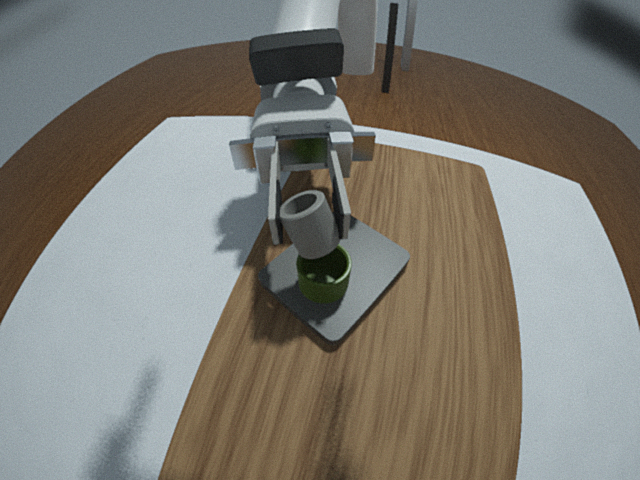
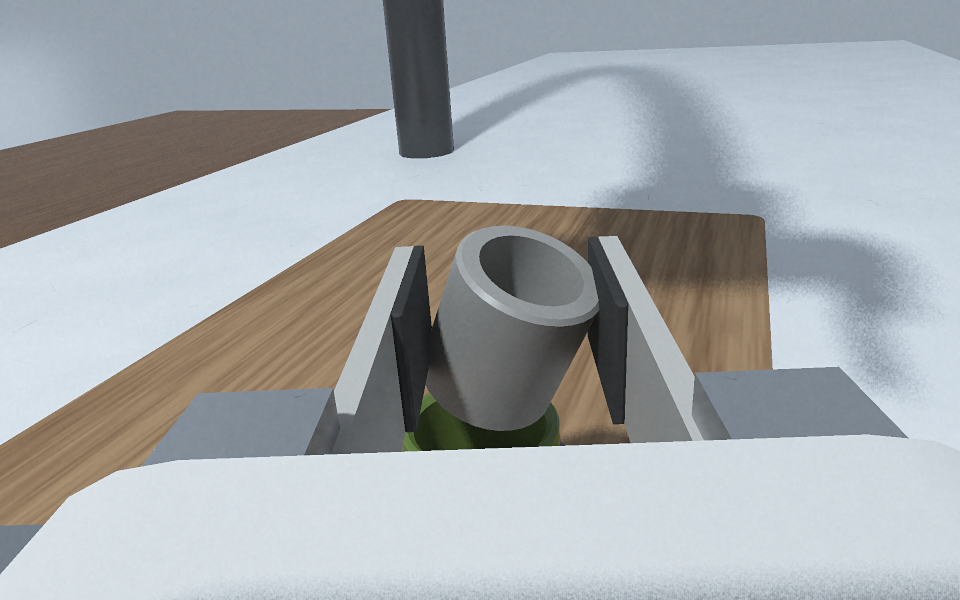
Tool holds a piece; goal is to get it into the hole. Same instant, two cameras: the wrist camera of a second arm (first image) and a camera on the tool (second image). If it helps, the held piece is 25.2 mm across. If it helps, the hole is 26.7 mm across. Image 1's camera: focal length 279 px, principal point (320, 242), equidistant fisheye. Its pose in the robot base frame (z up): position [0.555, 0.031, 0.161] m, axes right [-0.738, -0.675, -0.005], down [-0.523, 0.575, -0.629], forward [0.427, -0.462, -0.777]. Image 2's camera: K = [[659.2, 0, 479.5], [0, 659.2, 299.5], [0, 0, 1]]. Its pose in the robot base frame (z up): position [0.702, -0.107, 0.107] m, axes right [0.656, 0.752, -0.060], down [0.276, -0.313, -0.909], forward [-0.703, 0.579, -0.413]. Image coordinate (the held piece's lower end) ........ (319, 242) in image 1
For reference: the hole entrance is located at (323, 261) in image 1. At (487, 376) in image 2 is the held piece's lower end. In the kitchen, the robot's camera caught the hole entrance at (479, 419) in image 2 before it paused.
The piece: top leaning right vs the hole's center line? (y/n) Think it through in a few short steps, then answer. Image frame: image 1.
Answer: Lower end at (319, 242)
20 mm back along its center line: (304, 213)
If it were straight, that would be at (318, 216)
The difference has a component of 14.3 px left
At about 2.01 px/mm, that's 14.3 / 2.01 = 7.1 mm
Its top leans asin(7.1 / 20) = 21° that way, so its lower end points right
So: No
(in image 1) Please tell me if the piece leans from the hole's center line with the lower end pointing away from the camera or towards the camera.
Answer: Towards
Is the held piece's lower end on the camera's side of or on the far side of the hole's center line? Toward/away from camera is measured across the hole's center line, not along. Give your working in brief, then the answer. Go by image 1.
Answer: Image 1: lower end at (319, 242), hole at (323, 261)
Image 2: lower end at (487, 376), hole at (479, 419)
Let g be the gap along the axis, d the offset away from image 1's camera, and s the offset to the right in image 1
s ≈ -2.7 mm
In image 1 it looks 10.4 mm out along the axis: 0.57 g + 0.82 d + 0.01 s = 10.4
In image 2 it looks 7.9 mm out along the axis: 0.82 g - 0.56 d + 0.09 s = 7.9
Solving: g = 12.6 mm, d = 3.9 mm
So: Far side
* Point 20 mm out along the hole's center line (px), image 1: (324, 239)
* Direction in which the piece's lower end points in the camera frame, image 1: [0.36, 0.74, 0.57]
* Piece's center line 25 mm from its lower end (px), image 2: (530, 273)
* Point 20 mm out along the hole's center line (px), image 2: (473, 331)
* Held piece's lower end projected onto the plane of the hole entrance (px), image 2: (490, 431)
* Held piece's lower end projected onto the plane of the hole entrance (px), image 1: (319, 256)
